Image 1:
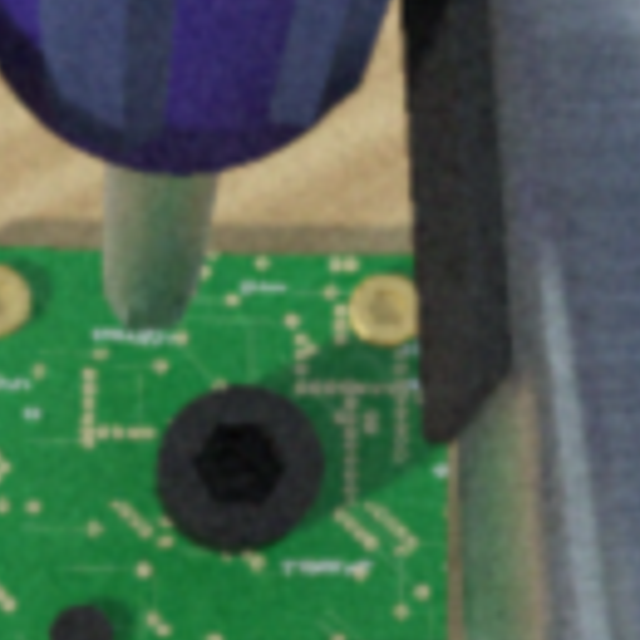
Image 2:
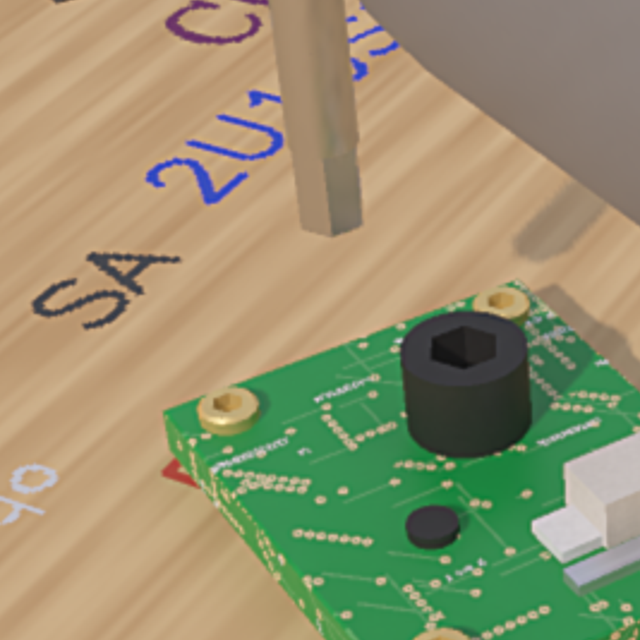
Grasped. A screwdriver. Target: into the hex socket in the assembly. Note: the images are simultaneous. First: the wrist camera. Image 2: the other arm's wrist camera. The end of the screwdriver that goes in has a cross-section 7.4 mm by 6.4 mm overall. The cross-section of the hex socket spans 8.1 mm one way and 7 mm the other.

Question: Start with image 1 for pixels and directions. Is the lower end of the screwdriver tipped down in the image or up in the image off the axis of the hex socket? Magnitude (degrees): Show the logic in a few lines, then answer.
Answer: Lower end at [150, 292]
50 mm back along its center line: [166, 117]
If it were straight, that would be at [166, 117]
The difference has a component of 0.0 px down in the image
At about 16.24 px/mm, that's 0.0 / 16.24 = 0.0 mm
Its upper end leans asin(0.0 / 50) = 0° that way
So: 0 degrees
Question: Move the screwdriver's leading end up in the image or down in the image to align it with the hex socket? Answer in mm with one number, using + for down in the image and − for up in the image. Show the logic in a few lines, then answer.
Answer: Lower end at [150, 292], hex socket at [240, 464]
Gap along the axis ≈ 12.5 mm
Pushed straight in, it lands at [147, 323]
Its miss has a component of 142.1 px up in the image
Scale that way ≈ 11.61 px/mm
Offset = 142.1 / 11.61 = 12.2 mm
So: 12.2
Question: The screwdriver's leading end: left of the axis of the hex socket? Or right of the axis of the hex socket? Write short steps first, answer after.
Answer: Lower end at [150, 292], hex socket at [240, 464]
Gap along the axis ≈ 12.5 mm
Pushed straight in, it lands at [147, 323]
Its miss has a component of 92.0 px left
Scale that way ≈ 12.16 px/mm
Offset = 92.0 / 12.16 = 7.6 mm
So: Left
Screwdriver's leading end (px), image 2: [332, 221]
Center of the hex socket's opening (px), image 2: [463, 347]
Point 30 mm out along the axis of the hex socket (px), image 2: [443, 104]
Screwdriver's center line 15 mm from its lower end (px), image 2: [318, 97]
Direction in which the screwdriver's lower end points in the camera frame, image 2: [-0.02, 0.77, 0.63]
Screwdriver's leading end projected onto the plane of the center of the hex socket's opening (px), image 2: [344, 317]
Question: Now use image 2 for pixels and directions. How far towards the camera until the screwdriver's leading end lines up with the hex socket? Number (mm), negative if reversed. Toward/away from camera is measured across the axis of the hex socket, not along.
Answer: 7.4
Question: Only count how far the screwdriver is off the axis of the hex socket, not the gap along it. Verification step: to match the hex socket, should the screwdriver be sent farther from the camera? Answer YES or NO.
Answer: NO
